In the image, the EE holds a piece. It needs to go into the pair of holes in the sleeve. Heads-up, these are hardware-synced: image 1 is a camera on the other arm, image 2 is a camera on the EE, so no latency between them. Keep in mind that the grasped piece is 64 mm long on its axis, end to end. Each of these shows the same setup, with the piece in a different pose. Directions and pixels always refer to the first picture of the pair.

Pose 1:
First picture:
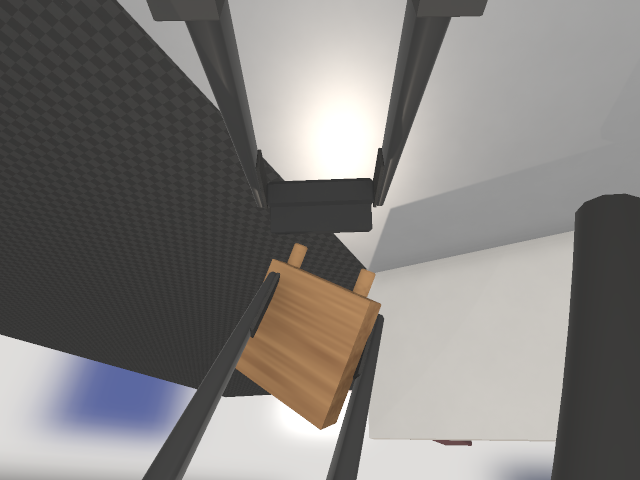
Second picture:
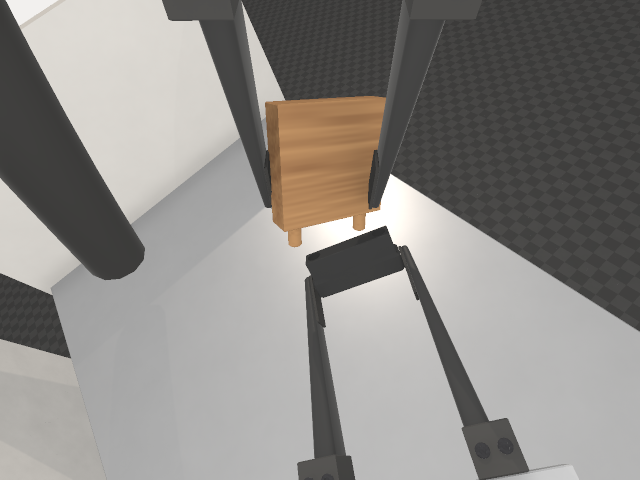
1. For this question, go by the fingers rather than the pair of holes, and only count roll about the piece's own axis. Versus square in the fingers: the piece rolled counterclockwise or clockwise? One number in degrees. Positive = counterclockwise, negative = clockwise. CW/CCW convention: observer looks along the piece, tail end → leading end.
30
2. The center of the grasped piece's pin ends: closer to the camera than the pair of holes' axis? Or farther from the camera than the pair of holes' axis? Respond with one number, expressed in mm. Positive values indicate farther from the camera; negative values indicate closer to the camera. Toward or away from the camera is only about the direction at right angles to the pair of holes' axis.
-8.1
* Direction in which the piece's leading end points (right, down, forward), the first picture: [0.37, -0.93, 0.04]
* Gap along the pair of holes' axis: 11.9 mm

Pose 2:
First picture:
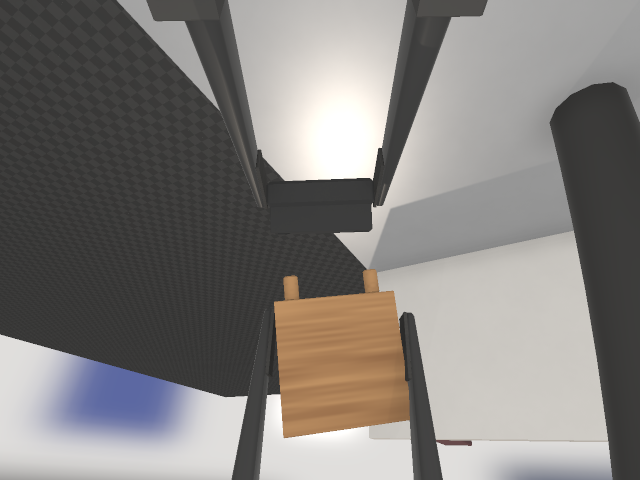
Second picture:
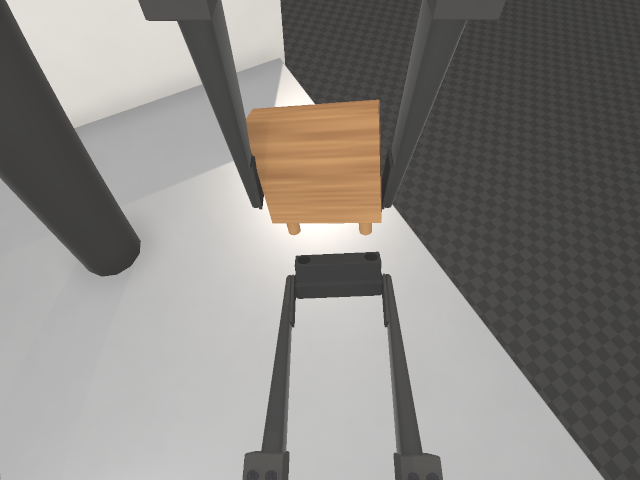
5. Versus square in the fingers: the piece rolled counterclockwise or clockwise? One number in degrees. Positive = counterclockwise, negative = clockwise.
-8
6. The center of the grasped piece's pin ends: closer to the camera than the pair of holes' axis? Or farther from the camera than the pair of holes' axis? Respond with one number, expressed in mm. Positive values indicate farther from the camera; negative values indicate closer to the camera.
-3.0
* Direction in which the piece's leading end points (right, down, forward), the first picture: [-0.10, -0.97, 0.24]
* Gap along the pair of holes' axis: 19.2 mm

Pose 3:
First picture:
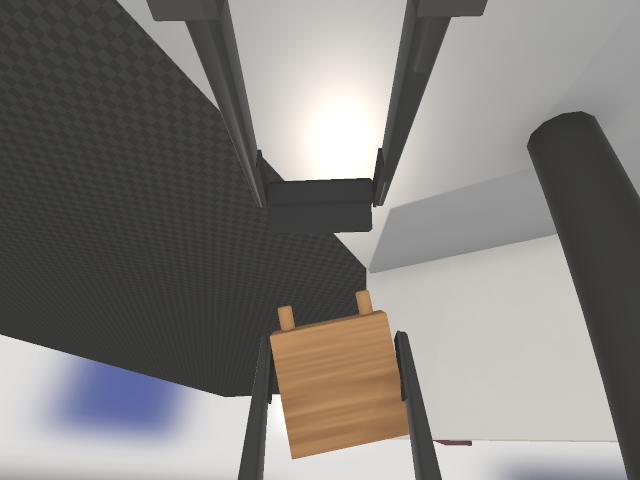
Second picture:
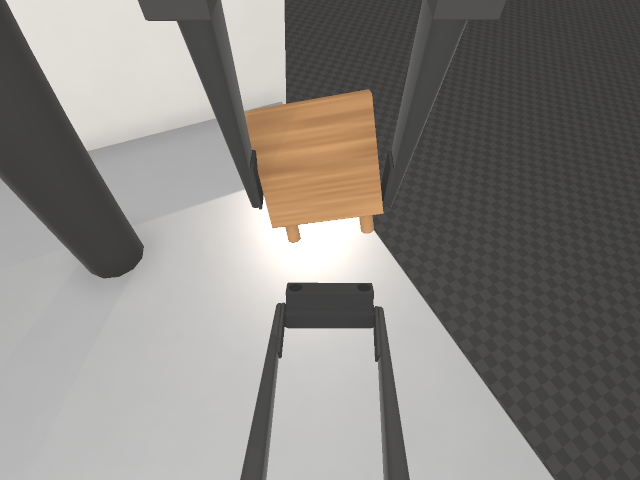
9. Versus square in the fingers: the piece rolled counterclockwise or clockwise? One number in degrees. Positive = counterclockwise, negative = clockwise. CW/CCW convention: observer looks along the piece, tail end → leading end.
-3
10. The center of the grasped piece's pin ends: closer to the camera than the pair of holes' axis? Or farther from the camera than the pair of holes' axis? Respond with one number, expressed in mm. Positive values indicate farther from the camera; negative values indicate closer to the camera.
0.0
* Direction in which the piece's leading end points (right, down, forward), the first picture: [-0.19, -0.98, 0.09]
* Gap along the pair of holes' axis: 30.9 mm

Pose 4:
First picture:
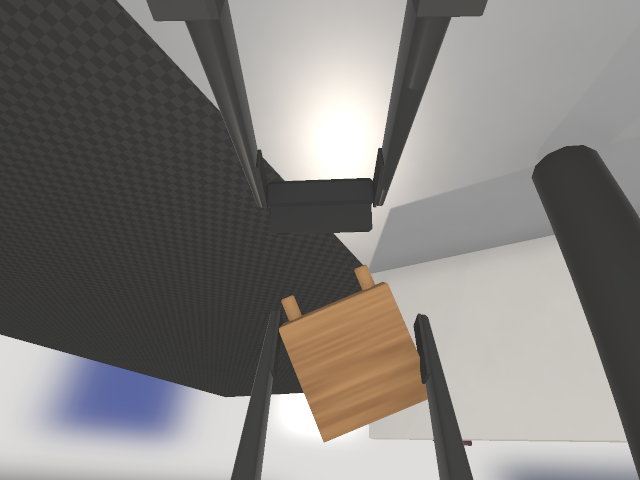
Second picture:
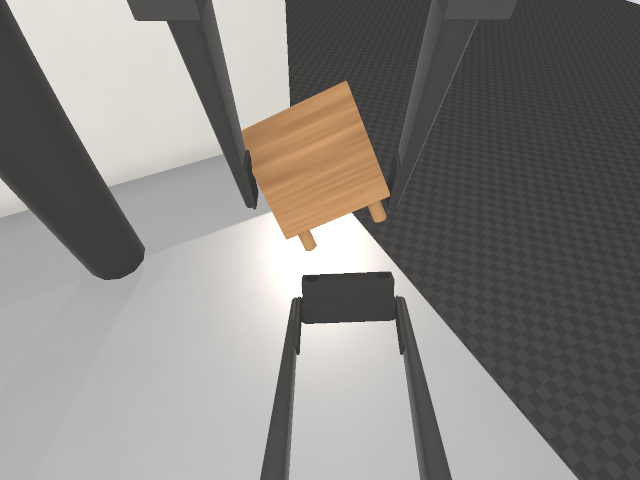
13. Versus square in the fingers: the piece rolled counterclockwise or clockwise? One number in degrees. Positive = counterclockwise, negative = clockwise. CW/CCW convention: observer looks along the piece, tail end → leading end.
0
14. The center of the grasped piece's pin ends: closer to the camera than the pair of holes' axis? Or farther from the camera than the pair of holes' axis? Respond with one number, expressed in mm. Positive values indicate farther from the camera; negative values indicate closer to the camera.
-0.4
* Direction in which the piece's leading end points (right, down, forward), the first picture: [-0.39, -0.92, 0.08]
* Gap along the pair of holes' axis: 23.2 mm
